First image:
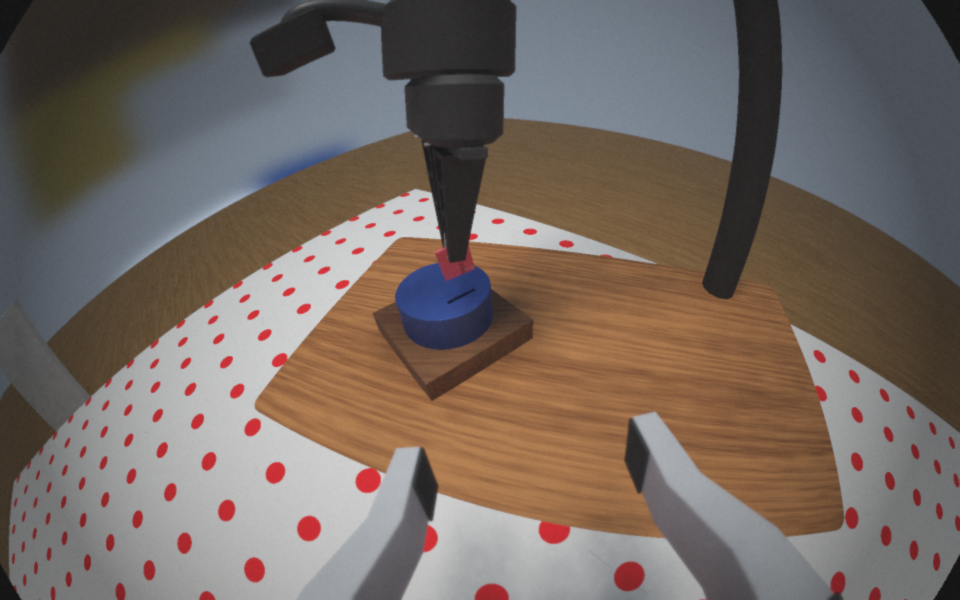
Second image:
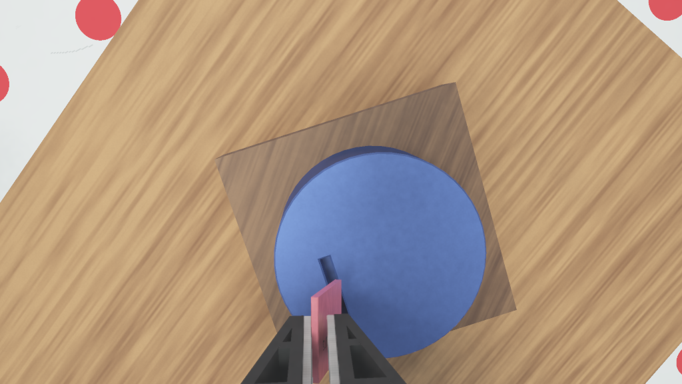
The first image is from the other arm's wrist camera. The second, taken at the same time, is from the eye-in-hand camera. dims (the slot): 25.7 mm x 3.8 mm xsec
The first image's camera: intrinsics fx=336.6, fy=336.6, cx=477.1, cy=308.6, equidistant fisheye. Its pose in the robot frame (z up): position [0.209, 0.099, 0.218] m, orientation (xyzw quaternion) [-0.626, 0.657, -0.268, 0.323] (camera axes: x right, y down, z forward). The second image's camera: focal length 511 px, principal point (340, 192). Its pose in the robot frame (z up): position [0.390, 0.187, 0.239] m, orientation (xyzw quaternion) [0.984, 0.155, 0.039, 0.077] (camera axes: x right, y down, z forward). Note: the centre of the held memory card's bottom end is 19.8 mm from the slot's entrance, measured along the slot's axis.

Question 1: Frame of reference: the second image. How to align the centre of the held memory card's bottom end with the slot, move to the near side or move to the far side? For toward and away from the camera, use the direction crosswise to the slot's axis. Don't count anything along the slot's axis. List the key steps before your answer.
The second image: leading end at (338, 314), slot at (334, 289)
The first image: leading end at (460, 274), slot at (461, 295)
Let g be the gap along the axis, d the offset away from the second image's camera, and s the offset to the right in the second image
s ≈ 0.2 mm
In the second image it looks 8.5 mm out along the axis: 0.35 g + 0.94 d = 8.5
In the first image it looks 16.1 mm out along the axis: 0.79 g + 0.18 d + 0.58 s = 16.1
Solving: g = 19.9 mm, d = 1.6 mm
Answer: Near side
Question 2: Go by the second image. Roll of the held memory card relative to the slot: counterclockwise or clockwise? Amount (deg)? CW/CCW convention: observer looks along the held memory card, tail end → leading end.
Clockwise, 16°
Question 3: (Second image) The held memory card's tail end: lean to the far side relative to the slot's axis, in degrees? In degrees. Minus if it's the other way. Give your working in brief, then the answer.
Leading end at (338, 314)
30 mm back along its center line: (316, 338)
If it were straight, that would be at (343, 357)
The difference has a component of 19.7 px to the near side
At about 3.32 px/mm, that's 19.7 / 3.32 = 5.9 mm
Its tail end leans asin(5.9 / 30) = 11° that way, so its leading end points to the far side
Answer: -11
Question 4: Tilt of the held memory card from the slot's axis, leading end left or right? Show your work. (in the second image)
Leading end at (338, 314)
30 mm back along its center line: (316, 338)
If it were straight, that would be at (343, 357)
The difference has a component of 24.8 px left
At about 3.55 px/mm, that's 24.8 / 3.55 = 7.0 mm
Its tail end leans asin(7.0 / 30) = 13° that way, so its leading end points right
Answer: Right
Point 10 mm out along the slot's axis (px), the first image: (459, 285)
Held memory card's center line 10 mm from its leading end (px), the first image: (457, 265)
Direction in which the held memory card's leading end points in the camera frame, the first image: [0.17, 0.52, 0.84]
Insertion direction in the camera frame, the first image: [0.09, 0.76, 0.65]
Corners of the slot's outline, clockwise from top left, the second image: (319, 259), (329, 256), (349, 318), (340, 321)
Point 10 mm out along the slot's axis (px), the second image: (336, 299)
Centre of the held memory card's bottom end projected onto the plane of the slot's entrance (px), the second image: (336, 293)
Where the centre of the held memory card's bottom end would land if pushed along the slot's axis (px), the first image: (463, 294)
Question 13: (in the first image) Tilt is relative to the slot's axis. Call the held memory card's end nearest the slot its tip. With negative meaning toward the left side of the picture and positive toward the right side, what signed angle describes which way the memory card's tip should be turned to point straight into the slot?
-7°
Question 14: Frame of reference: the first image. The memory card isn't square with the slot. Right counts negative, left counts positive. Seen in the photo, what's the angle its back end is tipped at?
7°
